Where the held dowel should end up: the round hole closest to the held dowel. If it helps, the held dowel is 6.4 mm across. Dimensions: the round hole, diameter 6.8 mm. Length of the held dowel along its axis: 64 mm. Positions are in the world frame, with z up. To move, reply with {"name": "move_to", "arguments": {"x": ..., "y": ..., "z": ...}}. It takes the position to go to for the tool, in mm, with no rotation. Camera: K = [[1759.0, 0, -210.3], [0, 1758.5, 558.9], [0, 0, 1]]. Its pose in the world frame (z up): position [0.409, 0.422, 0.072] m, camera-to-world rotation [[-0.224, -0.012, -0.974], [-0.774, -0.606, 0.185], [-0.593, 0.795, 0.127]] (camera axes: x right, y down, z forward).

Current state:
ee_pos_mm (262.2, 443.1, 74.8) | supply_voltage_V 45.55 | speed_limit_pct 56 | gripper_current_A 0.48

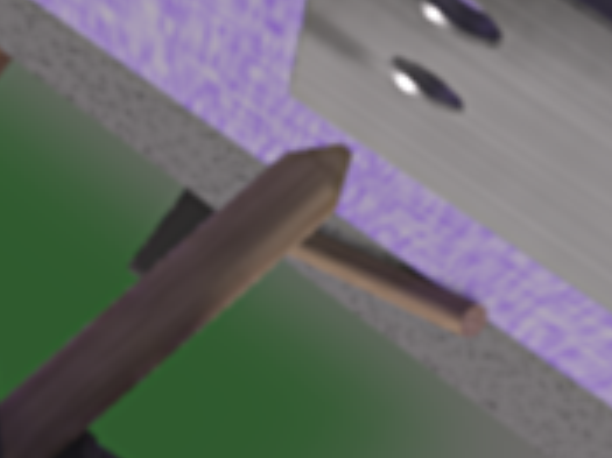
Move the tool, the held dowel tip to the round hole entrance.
{"name": "move_to", "arguments": {"x": 264.8, "y": 441.1, "z": 67.9}}
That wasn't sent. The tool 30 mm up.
{"name": "move_to", "arguments": {"x": 262.2, "y": 443.1, "z": 104.8}}
